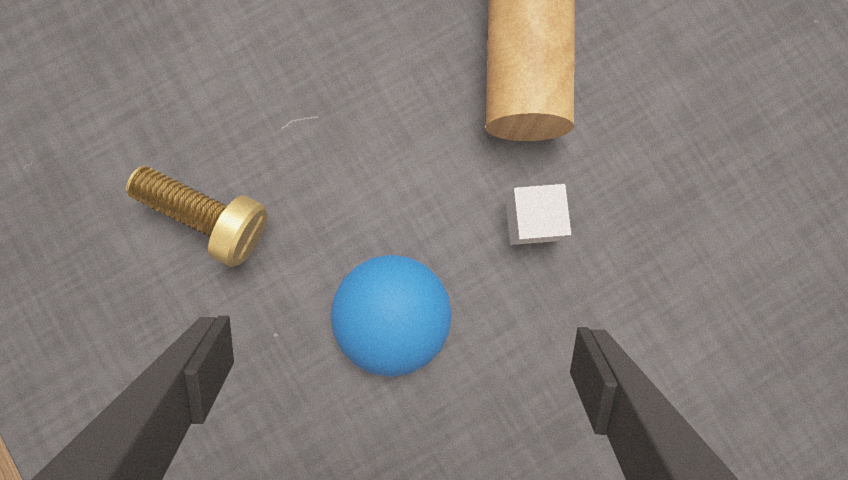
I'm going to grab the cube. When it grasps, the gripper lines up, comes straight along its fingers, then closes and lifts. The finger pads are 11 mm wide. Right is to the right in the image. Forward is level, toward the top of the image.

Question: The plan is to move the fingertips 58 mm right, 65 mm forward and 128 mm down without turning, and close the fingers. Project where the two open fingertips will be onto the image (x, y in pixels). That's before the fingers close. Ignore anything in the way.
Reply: (457, 177) and (613, 183)

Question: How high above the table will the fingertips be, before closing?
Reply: 16 mm

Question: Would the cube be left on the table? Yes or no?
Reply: No

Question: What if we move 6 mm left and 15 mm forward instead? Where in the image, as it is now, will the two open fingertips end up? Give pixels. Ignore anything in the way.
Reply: (208, 265) and (544, 277)

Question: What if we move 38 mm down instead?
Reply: (274, 332) and (532, 340)

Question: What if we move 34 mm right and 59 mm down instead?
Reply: (402, 329) and (626, 336)

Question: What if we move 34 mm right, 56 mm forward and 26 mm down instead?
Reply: (402, 116) and (665, 127)
